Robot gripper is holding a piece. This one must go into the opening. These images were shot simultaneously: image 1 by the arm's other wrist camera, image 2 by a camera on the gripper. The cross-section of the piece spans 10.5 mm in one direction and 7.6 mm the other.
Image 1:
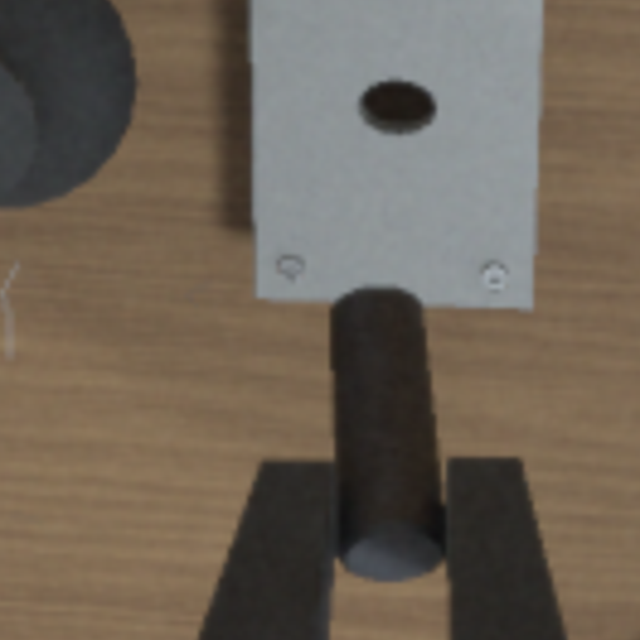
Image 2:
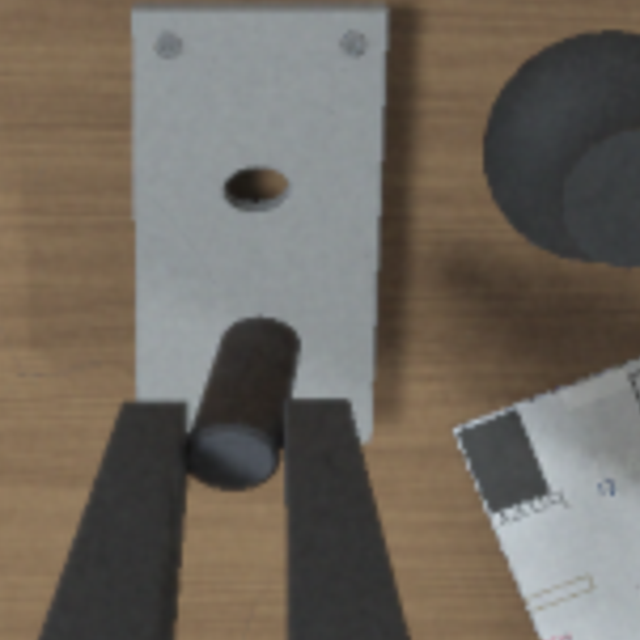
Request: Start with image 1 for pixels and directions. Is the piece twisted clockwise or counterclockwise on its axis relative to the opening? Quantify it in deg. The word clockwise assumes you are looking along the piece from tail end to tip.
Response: counterclockwise, 1°
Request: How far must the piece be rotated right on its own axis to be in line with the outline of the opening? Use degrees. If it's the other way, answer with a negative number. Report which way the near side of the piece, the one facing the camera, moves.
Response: 1
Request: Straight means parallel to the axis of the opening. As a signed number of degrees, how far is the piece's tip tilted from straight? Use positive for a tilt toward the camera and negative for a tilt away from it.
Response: +9°
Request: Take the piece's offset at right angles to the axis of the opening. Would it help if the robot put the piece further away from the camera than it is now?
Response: No
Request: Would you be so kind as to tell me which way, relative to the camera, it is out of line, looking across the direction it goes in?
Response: Away from the camera
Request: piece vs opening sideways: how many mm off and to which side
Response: 2.8 mm, right
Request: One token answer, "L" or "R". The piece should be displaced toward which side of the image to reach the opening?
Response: L
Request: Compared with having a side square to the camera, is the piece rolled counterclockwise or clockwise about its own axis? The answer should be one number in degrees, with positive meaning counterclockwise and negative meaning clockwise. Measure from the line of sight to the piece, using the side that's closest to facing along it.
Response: -2
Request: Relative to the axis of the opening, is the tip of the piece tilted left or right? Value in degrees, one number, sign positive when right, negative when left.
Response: -9
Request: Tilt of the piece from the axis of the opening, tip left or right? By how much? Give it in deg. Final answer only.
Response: left, 9°
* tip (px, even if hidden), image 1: x=376, y=309
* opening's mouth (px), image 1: x=396, y=107
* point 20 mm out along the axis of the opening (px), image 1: x=384, y=160
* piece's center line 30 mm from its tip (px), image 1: x=389, y=493
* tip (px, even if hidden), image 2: x=260, y=343
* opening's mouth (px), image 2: x=257, y=190
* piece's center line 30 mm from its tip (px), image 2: x=238, y=429
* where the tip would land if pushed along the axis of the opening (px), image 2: x=243, y=172
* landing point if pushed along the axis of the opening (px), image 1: x=412, y=129
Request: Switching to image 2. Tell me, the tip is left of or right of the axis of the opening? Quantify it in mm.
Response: left, 1.9 mm
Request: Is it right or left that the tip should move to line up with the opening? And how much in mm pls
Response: right, 1.9 mm
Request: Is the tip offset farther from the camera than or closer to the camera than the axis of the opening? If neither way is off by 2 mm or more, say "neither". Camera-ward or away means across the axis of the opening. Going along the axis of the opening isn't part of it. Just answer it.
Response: closer
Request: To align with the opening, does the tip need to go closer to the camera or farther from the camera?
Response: farther
